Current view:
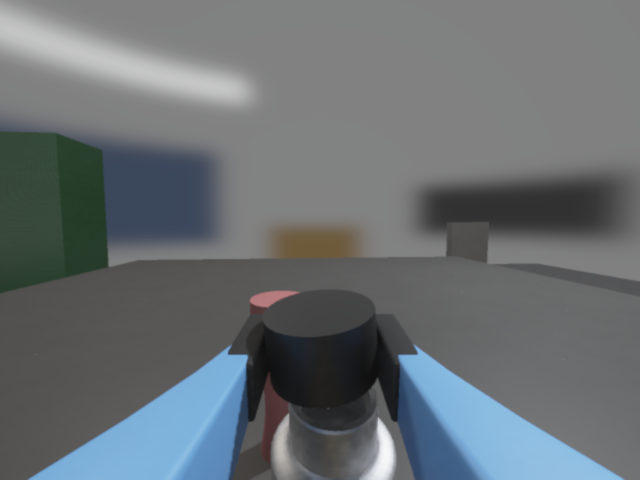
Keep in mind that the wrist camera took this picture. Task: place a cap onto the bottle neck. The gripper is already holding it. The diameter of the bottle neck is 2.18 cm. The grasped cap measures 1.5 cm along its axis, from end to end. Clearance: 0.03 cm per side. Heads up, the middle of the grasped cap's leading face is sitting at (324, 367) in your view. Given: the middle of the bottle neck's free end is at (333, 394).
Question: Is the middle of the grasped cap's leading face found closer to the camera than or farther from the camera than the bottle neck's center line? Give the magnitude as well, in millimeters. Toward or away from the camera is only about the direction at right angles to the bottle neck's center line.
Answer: closer, 0.6 mm

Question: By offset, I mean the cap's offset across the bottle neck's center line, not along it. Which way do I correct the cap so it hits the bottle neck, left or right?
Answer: right

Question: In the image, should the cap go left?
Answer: No
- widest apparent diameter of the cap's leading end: 109 px
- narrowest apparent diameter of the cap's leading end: 69 px

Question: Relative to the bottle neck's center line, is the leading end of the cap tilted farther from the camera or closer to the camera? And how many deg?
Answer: farther, 0.3°
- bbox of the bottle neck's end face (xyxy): [290, 367, 376, 430]
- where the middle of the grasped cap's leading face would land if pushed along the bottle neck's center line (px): (324, 395)
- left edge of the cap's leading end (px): (271, 370)
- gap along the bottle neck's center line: 7.4 mm
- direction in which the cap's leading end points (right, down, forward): [0.09, 0.99, 0.15]
